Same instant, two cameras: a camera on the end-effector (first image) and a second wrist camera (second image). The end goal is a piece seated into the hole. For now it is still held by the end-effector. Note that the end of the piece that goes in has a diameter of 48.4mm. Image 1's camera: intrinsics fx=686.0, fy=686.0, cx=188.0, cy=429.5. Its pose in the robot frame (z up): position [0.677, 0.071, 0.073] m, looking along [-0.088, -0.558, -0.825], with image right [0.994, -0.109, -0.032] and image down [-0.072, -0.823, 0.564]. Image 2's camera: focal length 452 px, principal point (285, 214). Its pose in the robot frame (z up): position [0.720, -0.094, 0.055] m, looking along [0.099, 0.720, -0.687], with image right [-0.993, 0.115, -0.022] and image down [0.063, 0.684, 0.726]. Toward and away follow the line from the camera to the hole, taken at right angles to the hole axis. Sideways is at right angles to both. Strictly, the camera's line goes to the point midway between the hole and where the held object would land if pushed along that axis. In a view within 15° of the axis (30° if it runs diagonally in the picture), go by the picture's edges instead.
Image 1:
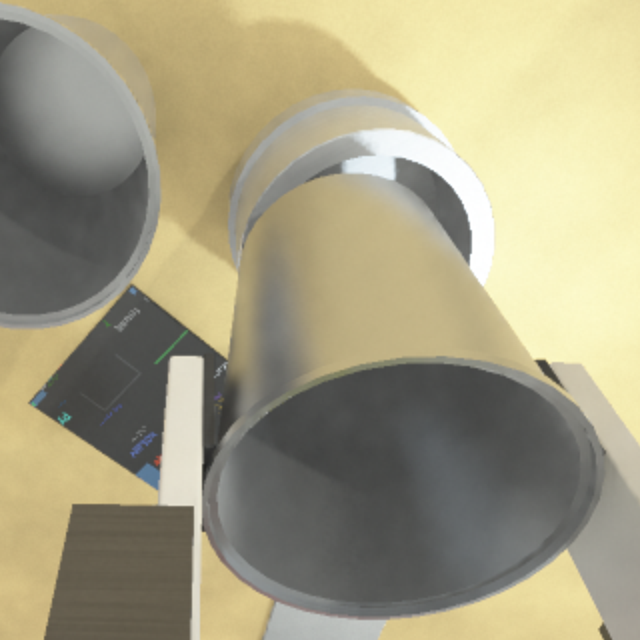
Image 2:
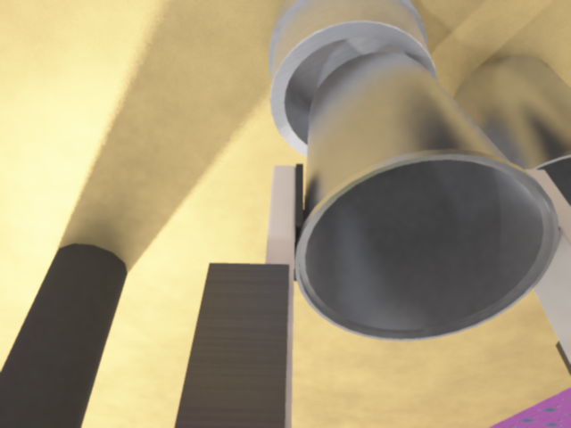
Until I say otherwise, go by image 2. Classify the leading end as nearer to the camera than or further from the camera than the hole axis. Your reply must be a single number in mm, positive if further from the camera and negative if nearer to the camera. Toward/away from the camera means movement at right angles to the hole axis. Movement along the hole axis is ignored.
2.7
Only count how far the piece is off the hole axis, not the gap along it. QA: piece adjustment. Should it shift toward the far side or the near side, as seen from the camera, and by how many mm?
Near side, 2.7 mm
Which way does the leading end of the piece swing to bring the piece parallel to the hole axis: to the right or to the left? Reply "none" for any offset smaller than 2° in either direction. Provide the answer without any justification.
right
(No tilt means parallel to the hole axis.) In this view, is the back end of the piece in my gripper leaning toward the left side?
No
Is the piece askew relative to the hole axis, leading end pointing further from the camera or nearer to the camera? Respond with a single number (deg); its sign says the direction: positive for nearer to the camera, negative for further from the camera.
-7
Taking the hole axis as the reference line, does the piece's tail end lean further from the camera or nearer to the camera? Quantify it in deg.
7° nearer
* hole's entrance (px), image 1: (364, 264)
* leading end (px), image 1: (339, 272)
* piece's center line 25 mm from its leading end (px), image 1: (352, 330)
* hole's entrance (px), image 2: (352, 103)
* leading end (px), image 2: (374, 117)
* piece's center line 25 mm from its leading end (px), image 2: (385, 152)
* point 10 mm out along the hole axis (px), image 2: (354, 119)
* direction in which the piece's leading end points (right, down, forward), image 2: [0.00, -0.63, 0.78]
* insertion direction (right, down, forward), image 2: [0.02, -0.73, 0.69]
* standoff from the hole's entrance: 7.5 mm
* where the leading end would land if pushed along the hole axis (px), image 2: (372, 105)
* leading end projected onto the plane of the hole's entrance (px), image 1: (334, 260)
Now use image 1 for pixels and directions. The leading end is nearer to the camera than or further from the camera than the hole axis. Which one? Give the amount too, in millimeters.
4.4 mm nearer
